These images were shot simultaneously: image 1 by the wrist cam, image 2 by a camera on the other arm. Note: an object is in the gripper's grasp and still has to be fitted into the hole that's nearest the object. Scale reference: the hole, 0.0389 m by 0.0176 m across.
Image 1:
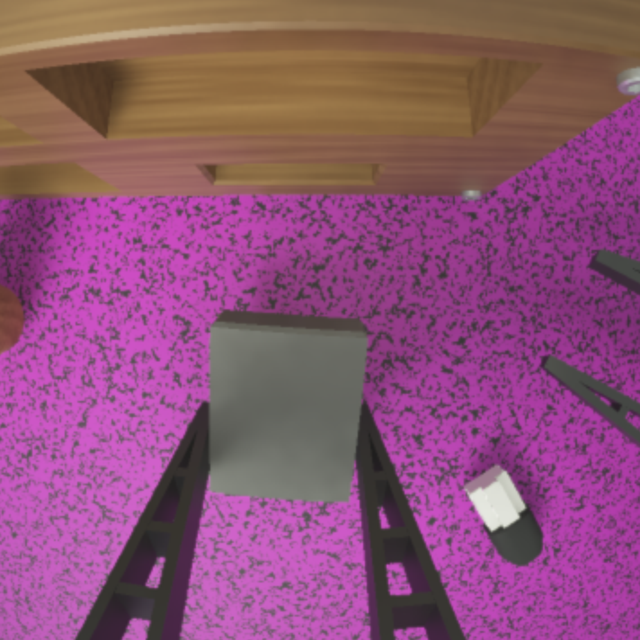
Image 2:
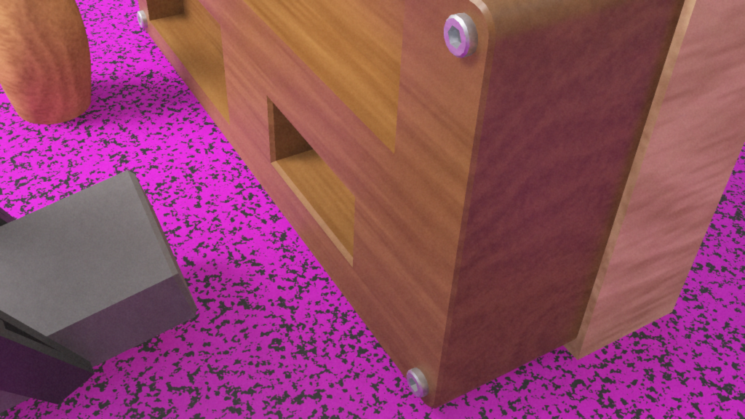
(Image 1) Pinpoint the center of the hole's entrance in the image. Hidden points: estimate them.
[292, 175]

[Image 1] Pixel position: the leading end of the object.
[290, 320]

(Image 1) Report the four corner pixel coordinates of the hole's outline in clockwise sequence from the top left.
[200, 166], [382, 165], [372, 184], [215, 184]

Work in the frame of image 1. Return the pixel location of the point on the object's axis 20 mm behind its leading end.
[285, 399]

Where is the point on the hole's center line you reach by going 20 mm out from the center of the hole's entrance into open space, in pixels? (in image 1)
[291, 262]

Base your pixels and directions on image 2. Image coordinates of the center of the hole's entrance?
[308, 178]

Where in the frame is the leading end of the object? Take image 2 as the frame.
[164, 238]

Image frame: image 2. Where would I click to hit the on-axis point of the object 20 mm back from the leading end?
[72, 281]

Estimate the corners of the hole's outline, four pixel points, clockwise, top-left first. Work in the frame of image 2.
[268, 100], [352, 197], [350, 261], [272, 162]

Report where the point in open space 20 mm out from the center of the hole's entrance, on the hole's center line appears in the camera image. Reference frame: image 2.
[222, 205]

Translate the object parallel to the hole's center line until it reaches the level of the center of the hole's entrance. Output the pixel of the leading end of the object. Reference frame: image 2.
[307, 190]

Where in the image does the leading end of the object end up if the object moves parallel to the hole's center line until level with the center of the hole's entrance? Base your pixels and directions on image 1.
[290, 179]

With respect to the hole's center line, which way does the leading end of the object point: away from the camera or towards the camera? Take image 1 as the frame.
towards

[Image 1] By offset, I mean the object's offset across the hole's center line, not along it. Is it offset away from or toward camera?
Away

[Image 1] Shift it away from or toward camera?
Toward

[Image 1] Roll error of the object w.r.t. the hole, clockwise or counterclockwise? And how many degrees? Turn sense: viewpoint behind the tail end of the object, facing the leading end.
0°

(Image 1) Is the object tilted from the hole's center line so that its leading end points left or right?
right
